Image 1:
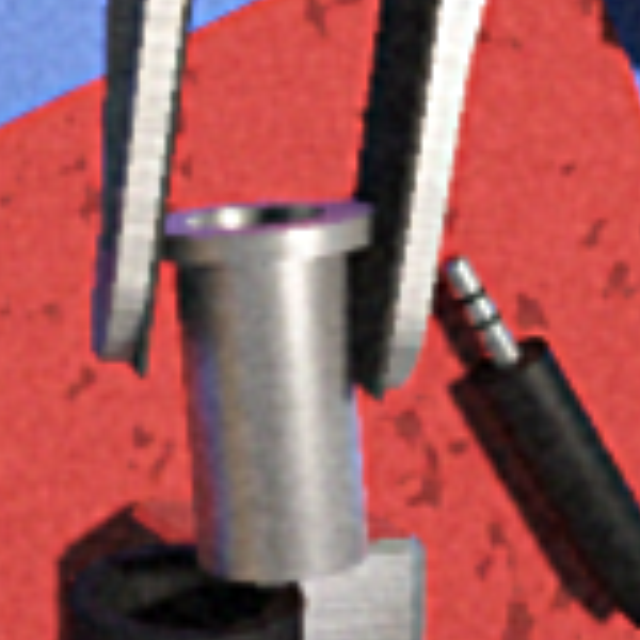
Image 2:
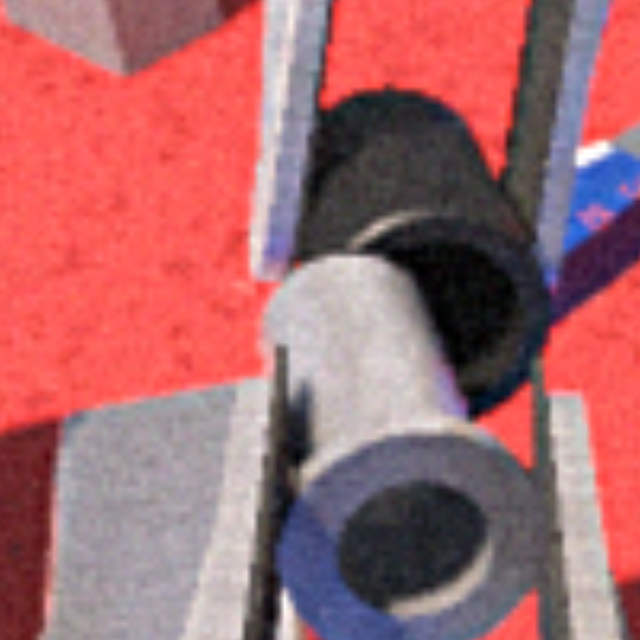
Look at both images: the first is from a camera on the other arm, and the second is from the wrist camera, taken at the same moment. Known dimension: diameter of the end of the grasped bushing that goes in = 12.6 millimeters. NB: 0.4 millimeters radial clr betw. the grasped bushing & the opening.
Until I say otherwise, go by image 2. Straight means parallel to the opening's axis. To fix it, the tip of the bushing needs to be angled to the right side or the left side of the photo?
It needs to be angled to the right side.
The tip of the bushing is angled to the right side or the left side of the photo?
It is angled to the left side.
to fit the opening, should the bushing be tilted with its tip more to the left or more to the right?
right
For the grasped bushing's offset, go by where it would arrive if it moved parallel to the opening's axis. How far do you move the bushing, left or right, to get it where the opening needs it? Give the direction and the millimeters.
6.6 mm right
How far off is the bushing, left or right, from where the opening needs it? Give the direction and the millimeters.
6.6 mm left
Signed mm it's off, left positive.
6.6 mm
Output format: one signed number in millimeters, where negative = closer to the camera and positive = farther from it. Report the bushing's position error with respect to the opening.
-2.8
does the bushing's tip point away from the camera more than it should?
no
